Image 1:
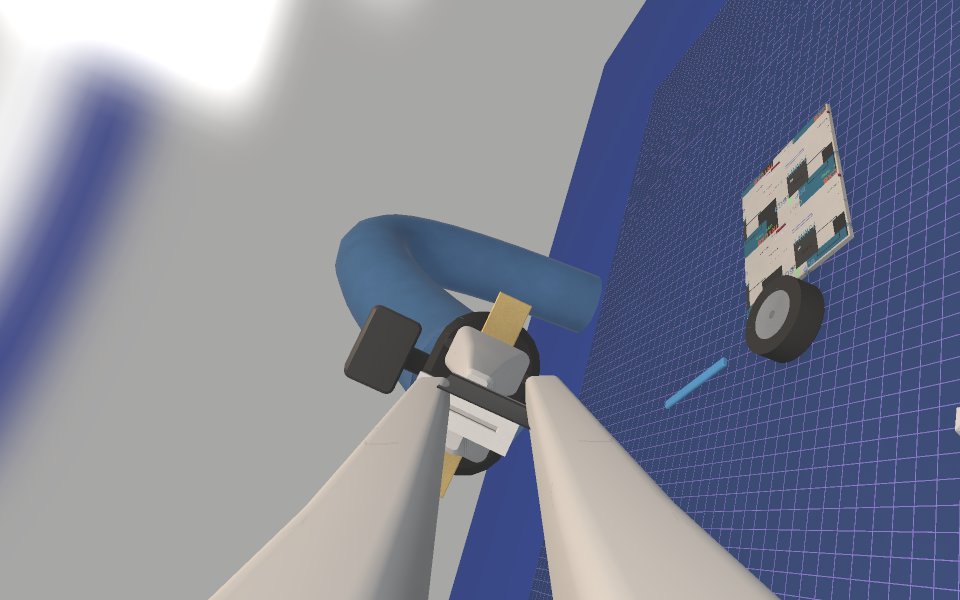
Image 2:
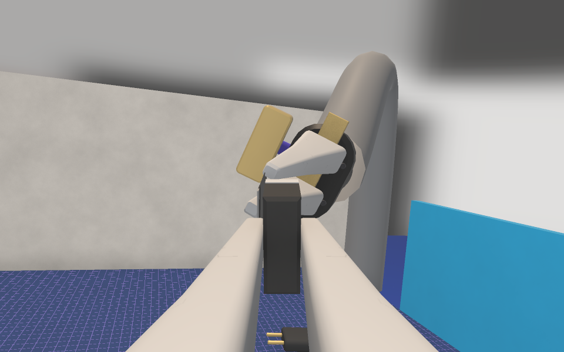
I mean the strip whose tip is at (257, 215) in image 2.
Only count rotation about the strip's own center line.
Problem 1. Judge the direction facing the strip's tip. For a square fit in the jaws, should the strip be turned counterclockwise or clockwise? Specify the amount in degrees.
clockwise, 25°
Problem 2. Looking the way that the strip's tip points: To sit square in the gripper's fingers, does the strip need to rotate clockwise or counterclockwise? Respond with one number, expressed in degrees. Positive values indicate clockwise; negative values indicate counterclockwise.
-25
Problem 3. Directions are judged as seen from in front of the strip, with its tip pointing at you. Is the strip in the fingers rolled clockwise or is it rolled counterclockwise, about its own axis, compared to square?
counterclockwise
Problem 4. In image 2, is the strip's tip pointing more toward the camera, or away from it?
toward
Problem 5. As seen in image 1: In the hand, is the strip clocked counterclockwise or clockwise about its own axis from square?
clockwise
